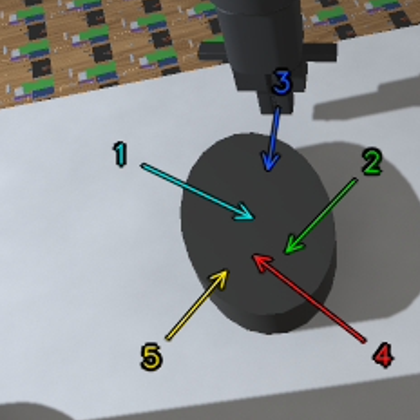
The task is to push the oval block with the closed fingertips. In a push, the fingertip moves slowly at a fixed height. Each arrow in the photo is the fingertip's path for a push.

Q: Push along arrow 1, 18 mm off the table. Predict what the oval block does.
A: It slides along with almost no turn.
